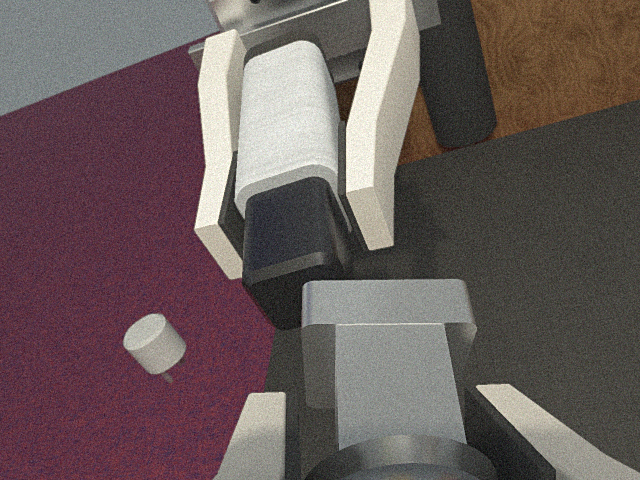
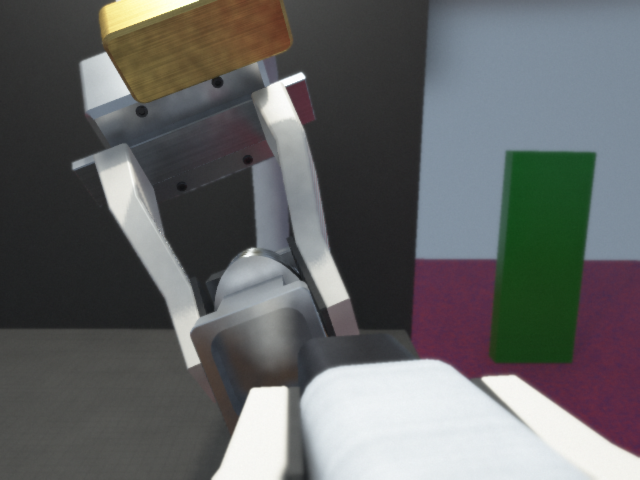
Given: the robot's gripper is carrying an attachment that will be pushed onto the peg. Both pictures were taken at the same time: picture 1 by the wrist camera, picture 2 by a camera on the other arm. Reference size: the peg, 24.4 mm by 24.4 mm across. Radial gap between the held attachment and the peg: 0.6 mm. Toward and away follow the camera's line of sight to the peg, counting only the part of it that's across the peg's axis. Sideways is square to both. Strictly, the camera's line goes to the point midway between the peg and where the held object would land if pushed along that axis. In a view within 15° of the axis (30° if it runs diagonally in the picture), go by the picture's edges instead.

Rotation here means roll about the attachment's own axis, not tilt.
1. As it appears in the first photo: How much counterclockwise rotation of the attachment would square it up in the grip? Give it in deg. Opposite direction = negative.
-2
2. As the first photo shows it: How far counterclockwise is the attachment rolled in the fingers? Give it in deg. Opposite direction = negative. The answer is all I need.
2
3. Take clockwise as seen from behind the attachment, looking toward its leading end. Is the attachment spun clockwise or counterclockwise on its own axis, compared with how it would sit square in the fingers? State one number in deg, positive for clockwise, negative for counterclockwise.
-2
